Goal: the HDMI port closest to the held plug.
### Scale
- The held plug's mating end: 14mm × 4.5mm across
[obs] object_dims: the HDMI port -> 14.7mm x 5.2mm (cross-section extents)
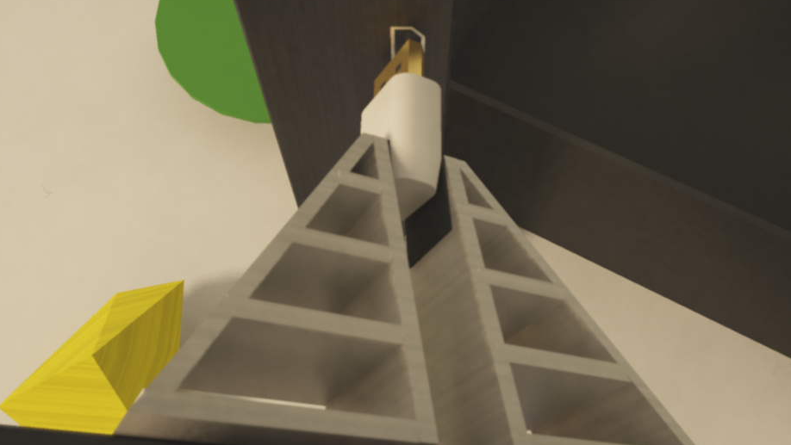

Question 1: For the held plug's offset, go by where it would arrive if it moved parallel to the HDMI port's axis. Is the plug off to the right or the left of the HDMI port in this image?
The left
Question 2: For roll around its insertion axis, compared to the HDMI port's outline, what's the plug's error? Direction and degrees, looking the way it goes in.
Clockwise 28.7°
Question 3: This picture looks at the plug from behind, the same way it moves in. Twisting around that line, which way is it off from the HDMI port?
Clockwise.
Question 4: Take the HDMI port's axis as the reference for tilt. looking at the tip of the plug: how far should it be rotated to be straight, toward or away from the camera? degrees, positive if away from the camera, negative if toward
-4.0°
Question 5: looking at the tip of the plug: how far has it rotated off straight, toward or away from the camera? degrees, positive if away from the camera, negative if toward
+4.0°
